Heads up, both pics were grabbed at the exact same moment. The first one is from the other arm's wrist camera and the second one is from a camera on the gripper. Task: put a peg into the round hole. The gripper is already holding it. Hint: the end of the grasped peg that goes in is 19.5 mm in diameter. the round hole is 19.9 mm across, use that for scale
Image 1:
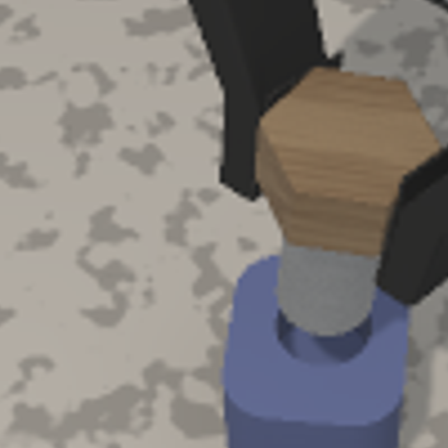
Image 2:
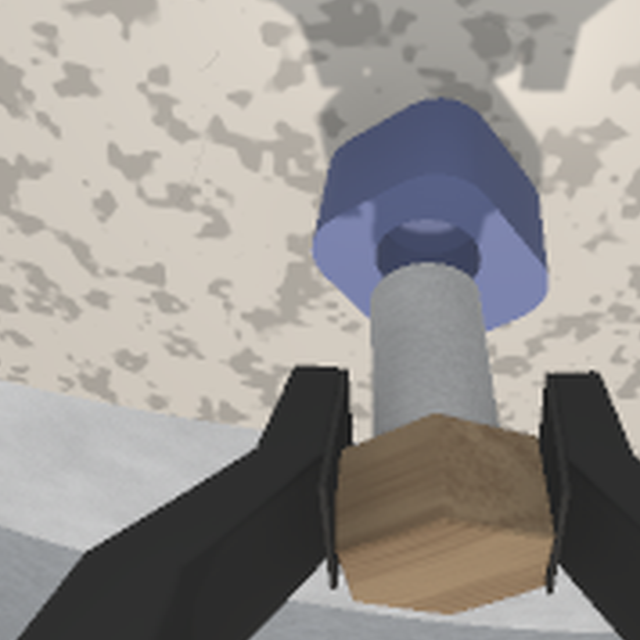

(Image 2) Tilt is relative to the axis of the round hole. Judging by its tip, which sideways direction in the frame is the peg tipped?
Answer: Left
